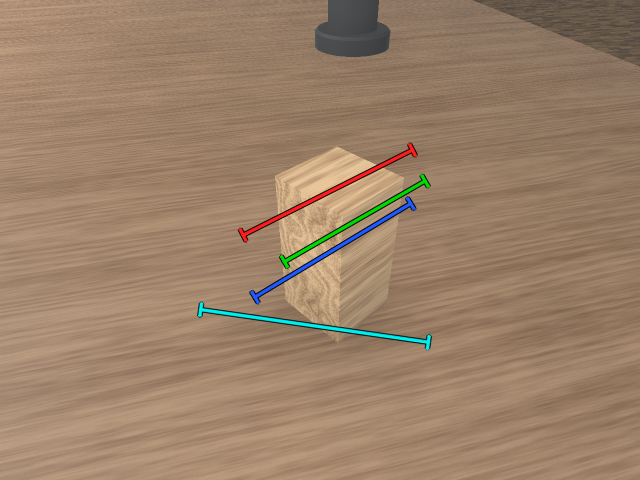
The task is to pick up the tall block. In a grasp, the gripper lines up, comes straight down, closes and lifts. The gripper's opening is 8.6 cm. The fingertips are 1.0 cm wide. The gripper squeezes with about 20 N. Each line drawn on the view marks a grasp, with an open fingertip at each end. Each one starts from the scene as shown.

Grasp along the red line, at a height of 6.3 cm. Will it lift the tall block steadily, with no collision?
Yes

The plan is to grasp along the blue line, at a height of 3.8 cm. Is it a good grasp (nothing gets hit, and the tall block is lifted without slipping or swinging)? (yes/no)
yes

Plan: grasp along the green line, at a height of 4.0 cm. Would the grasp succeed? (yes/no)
yes
